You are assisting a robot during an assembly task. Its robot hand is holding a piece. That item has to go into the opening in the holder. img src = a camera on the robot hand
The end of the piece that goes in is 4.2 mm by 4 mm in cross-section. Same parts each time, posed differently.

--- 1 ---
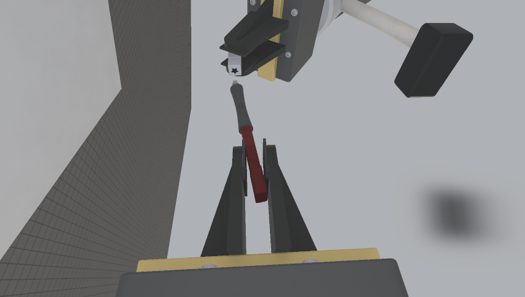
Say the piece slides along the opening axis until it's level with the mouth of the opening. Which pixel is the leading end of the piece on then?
x=235, y=75

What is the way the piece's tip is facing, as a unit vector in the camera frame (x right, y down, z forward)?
[-0.21, -0.81, 0.55]

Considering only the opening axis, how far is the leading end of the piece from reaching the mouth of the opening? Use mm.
7.1 mm

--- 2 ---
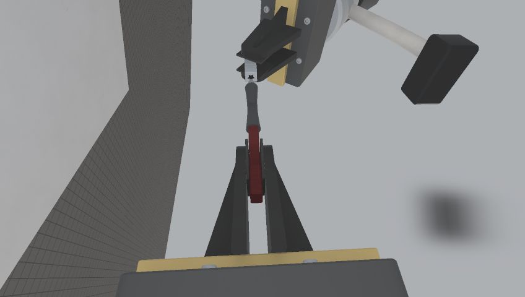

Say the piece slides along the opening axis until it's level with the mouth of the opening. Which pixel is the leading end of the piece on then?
x=250, y=73

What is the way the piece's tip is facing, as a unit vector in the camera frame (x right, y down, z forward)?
[-0.05, -0.82, 0.56]

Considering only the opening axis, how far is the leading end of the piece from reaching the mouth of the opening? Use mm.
7.1 mm

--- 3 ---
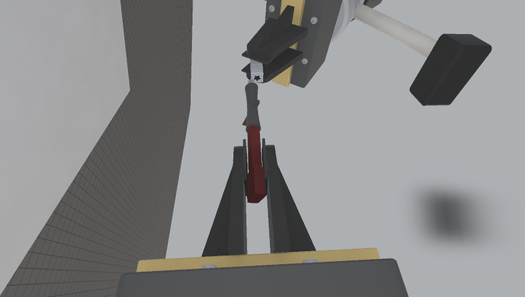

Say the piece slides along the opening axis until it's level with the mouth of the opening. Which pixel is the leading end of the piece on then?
x=251, y=78

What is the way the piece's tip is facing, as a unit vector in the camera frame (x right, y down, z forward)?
[-0.05, -0.82, 0.56]

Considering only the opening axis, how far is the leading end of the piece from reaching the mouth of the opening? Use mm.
2.8 mm

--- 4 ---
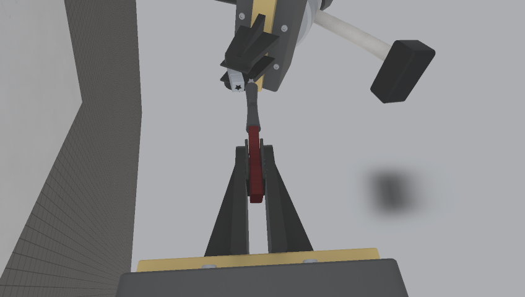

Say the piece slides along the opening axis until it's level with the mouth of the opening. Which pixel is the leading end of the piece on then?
x=251, y=80

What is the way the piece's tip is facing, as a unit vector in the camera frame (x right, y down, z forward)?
[-0.05, -0.82, 0.56]

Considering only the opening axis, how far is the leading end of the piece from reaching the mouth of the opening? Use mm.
0.5 mm

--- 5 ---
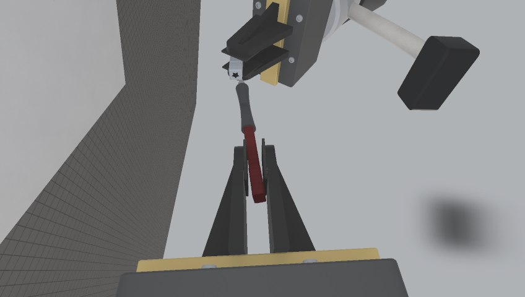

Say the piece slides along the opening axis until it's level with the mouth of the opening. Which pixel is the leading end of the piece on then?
x=241, y=77

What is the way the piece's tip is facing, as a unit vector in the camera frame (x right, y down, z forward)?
[-0.15, -0.82, 0.56]

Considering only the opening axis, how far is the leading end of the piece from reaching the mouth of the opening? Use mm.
3.3 mm

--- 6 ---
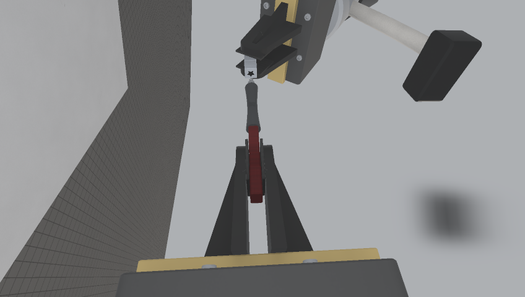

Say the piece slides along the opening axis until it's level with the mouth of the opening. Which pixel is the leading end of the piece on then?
x=250, y=73

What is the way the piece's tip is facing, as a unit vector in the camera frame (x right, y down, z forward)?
[-0.05, -0.82, 0.56]

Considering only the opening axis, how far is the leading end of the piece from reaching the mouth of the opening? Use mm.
7.3 mm

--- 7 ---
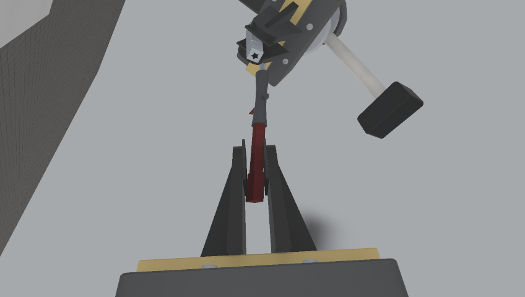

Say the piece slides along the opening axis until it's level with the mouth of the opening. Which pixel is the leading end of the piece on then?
x=262, y=54

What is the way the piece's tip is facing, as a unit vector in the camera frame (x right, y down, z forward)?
[0.06, -0.94, 0.33]

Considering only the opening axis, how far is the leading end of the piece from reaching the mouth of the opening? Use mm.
9.8 mm

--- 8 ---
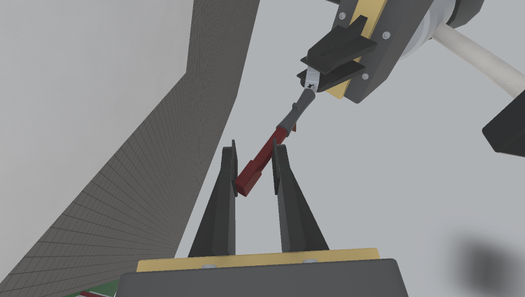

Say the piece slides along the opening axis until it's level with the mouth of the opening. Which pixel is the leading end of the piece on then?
x=314, y=87

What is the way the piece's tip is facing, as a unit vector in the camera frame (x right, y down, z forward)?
[0.54, -0.71, 0.45]

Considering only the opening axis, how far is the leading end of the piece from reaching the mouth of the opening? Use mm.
0.8 mm
